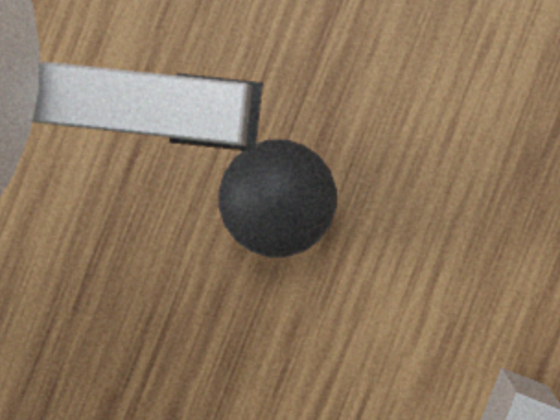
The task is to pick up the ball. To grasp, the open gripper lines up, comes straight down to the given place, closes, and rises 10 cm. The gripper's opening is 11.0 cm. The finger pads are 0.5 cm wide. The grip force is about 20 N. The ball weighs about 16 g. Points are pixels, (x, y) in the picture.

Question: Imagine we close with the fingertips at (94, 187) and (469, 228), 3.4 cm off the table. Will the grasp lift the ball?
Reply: No.
